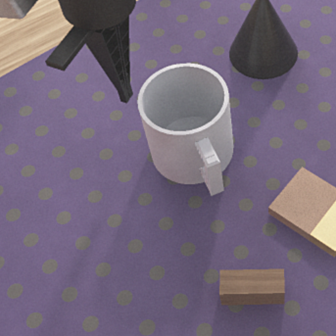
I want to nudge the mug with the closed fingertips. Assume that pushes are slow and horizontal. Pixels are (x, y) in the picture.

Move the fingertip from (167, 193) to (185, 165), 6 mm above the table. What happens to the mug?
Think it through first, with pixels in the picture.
In the picture, it goes mostly up.
The center of mass is at (191, 133). Projected to the push's height, it's at (194, 149).
The push's line passes through the center of mass.
Pushing up, through the center of mass, slides it with almost no turn.
Answer: It slides along with almost no turn.
